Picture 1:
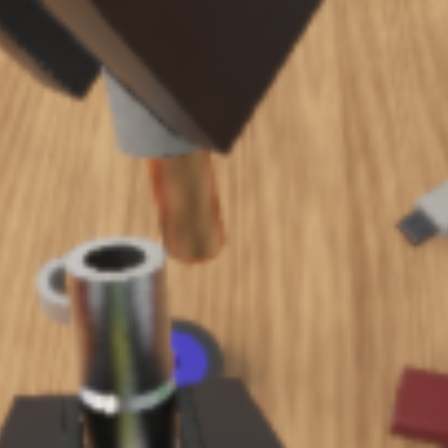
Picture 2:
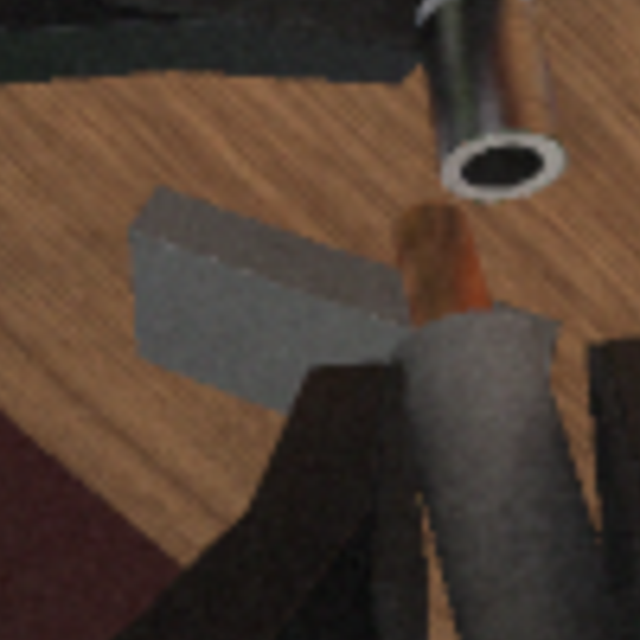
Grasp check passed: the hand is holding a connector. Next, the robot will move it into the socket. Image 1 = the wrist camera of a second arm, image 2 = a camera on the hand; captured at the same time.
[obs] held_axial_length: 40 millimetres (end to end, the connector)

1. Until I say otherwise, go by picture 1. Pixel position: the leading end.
[197, 255]
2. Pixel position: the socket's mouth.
[115, 258]
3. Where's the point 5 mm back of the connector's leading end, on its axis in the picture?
[187, 203]
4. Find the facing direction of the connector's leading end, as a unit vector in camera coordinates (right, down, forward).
[0.18, 0.98, 0.12]
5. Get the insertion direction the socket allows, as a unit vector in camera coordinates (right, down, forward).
[0.07, 0.98, 0.17]
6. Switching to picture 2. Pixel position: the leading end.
[426, 216]
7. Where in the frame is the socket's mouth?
[502, 167]
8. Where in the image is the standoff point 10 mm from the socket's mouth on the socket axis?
[523, 295]
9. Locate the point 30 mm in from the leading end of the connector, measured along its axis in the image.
[533, 606]
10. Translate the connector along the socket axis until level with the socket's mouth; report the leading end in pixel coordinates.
[425, 211]
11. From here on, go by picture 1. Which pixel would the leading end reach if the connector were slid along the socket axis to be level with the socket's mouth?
[197, 259]
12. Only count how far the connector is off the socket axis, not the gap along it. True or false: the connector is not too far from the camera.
True
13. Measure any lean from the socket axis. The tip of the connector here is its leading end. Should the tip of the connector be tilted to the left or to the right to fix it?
The tip should be tilted to the left.
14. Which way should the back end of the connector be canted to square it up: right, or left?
It should be canted right.
